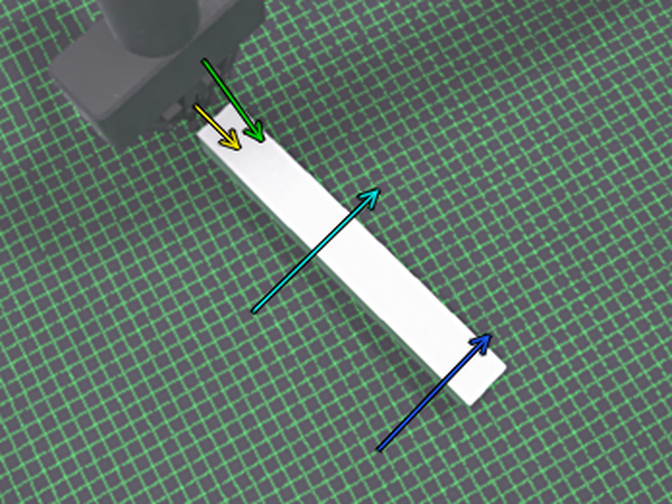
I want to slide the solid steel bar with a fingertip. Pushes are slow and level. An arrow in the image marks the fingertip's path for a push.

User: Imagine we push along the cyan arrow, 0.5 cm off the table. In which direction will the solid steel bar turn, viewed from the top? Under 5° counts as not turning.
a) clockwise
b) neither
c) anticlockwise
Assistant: a
